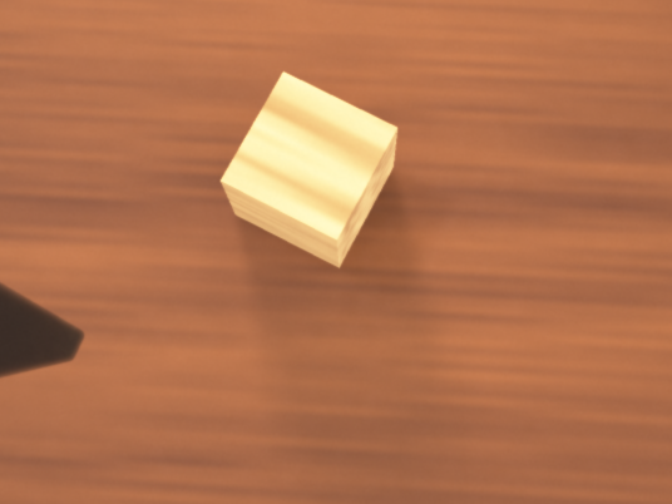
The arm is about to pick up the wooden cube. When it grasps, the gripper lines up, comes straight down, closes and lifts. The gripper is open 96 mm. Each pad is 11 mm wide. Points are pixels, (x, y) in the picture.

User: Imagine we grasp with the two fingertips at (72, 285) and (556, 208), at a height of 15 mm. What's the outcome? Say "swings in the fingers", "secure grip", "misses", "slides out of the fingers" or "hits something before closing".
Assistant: slides out of the fingers
